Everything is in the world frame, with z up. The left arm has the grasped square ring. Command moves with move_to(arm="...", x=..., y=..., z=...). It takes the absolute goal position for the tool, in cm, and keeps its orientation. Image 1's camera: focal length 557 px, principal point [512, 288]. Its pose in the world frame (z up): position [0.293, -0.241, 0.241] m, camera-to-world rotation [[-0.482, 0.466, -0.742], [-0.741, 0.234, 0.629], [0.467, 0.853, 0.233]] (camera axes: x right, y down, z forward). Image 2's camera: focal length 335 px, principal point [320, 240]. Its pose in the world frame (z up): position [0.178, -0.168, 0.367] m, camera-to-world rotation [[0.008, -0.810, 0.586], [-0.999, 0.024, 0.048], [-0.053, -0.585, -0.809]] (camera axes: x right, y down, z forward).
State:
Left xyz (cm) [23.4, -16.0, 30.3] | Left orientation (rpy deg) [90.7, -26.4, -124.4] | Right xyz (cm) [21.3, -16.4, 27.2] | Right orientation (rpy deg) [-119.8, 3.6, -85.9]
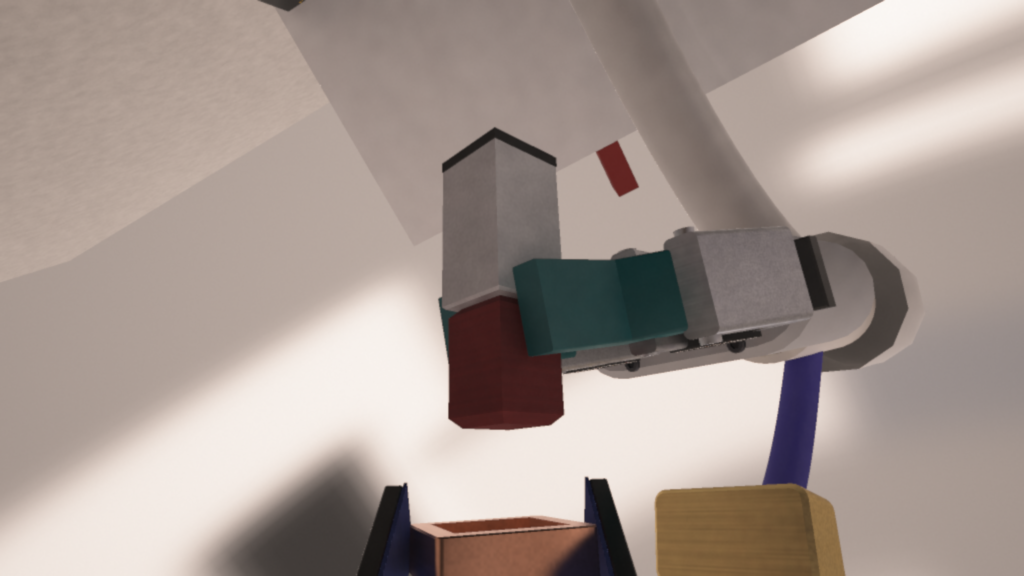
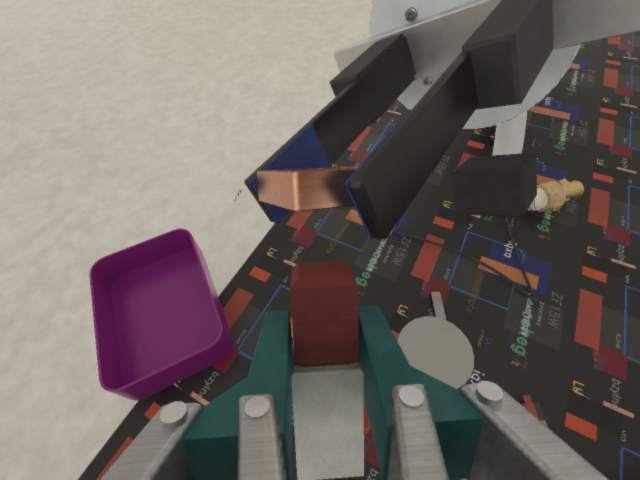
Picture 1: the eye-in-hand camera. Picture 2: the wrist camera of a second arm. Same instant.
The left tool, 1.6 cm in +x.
move_to(arm="left", x=25.0, y=-16.0, z=30.3)
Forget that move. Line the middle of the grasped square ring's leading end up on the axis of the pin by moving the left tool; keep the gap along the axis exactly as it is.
move_to(arm="left", x=23.1, y=-15.9, z=30.6)
